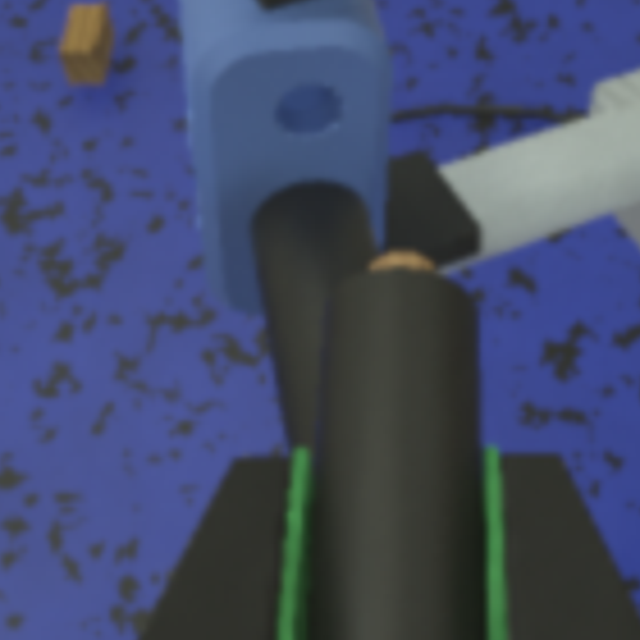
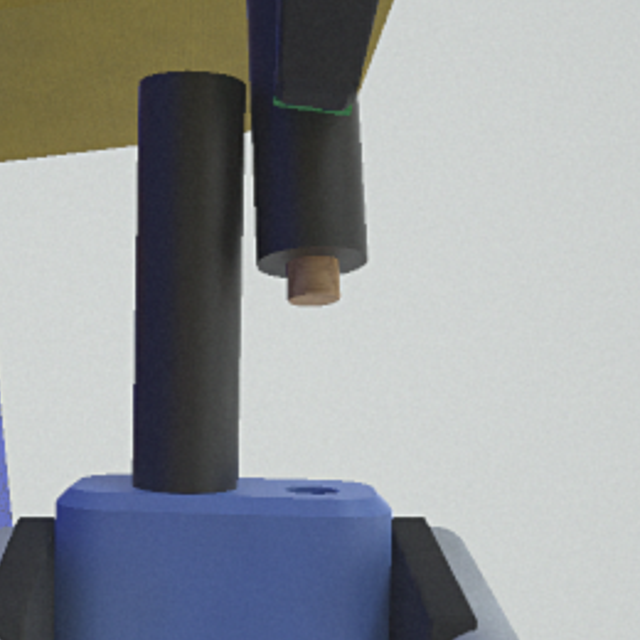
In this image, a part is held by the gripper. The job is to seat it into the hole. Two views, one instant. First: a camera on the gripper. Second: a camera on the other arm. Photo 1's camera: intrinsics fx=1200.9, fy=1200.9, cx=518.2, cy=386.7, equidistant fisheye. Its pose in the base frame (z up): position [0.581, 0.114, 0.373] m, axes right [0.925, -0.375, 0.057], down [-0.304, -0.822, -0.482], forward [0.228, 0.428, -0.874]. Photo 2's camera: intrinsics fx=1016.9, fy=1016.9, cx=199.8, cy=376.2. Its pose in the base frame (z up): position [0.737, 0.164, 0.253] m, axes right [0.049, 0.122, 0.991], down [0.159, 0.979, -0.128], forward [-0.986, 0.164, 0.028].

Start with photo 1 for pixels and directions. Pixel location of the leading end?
(402,275)
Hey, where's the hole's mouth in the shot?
(309,111)
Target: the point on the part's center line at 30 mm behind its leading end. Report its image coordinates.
(398,545)
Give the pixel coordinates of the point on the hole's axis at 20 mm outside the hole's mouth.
(337,232)
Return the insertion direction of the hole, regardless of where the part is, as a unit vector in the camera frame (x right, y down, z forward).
[-0.26, -0.77, 0.58]
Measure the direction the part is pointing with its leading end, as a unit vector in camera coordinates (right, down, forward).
[-0.04, -0.82, 0.57]
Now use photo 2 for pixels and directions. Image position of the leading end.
(313,300)
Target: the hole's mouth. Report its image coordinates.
(311,490)
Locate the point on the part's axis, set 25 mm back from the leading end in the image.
(305,127)
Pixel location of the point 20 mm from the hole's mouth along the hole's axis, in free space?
(314,348)
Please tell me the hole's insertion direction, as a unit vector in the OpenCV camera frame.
[-0.02, 1.00, 0.03]
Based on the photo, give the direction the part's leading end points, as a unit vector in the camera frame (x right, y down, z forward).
[0.03, 0.98, -0.18]
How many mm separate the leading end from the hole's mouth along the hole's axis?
26.6 mm
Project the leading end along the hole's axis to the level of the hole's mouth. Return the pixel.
(309,495)
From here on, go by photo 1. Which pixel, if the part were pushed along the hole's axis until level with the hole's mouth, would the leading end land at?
(356,110)
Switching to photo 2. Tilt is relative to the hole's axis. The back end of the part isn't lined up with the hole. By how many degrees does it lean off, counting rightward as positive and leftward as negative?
-4°
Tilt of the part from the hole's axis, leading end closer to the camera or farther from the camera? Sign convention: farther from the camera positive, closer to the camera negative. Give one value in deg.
-12
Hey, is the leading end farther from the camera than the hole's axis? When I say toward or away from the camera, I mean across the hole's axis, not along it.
No
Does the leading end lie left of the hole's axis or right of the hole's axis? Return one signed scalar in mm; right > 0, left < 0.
-0.3
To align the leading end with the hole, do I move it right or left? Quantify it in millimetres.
Right, 0.3 mm
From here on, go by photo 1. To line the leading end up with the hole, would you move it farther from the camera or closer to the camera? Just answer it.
Closer
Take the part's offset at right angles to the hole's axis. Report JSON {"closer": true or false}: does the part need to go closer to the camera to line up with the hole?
{"closer": true}
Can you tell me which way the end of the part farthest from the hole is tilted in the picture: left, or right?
Left
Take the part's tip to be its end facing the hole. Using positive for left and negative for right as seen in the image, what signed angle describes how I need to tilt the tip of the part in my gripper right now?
13°
